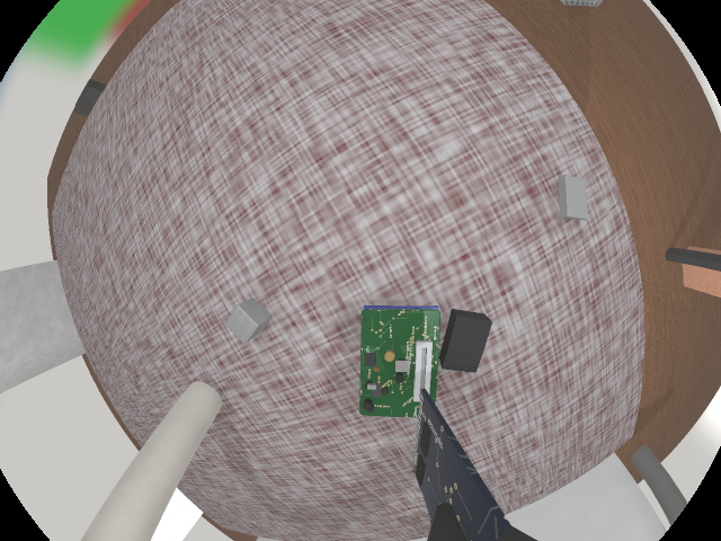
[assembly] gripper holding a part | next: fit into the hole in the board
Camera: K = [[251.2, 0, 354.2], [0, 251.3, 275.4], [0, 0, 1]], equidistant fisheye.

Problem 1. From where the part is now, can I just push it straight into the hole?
No. Swing the part's rear end 8° left and 9° closer to the camera, pivoting on its tip. Shift the part 8.0 mm right and 4.6 mm farther from the camera. Then guide it straight in.
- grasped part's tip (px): (418, 429)
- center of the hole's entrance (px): (423, 373)
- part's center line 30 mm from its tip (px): (442, 486)
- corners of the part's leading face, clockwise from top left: (420, 388), (425, 388), (416, 462), (412, 462)
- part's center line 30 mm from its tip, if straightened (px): (424, 480)
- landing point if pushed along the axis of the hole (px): (410, 369)
